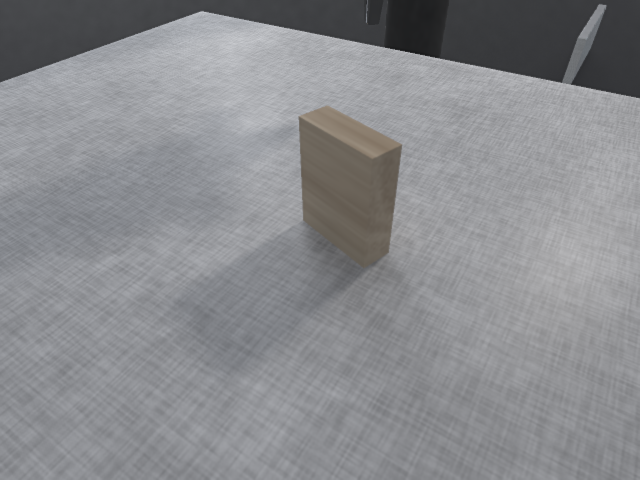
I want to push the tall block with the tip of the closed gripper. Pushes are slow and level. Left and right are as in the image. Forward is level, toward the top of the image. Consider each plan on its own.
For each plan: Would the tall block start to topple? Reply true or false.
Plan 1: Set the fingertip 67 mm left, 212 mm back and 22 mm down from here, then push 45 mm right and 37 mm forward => true
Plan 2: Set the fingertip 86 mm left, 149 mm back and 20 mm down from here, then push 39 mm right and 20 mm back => false
